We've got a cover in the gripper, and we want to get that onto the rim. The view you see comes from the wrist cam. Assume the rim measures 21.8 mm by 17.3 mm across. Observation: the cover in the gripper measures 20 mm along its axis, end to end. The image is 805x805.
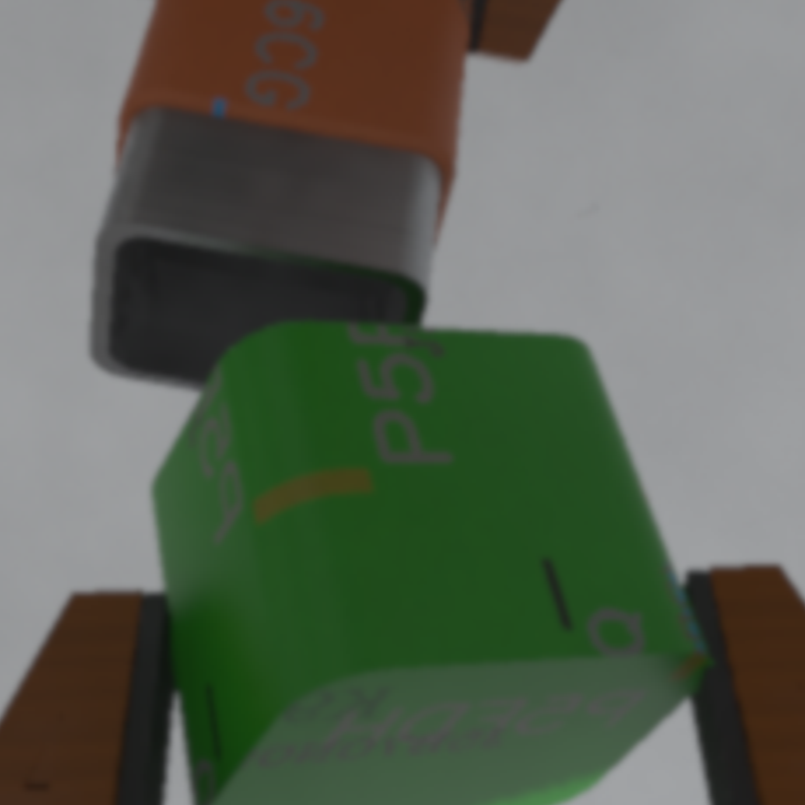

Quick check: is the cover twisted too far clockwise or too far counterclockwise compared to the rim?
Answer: clockwise
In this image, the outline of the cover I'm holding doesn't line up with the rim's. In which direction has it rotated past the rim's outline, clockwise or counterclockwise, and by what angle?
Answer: Clockwise, 14.3°.
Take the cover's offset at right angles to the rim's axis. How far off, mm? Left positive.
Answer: -9 mm
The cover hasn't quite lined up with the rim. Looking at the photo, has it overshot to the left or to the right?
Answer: It has overshot to the right.
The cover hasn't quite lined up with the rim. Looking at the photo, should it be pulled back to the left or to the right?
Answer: It should be pulled back to the left.
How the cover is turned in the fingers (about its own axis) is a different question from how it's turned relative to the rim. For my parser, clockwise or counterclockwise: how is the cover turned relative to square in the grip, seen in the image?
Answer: clockwise
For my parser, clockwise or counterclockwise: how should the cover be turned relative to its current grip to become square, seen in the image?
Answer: counterclockwise
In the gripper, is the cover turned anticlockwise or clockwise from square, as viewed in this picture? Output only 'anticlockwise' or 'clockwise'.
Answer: clockwise
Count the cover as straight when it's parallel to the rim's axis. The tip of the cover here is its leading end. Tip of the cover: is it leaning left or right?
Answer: Left.
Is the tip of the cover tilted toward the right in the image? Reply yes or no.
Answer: no
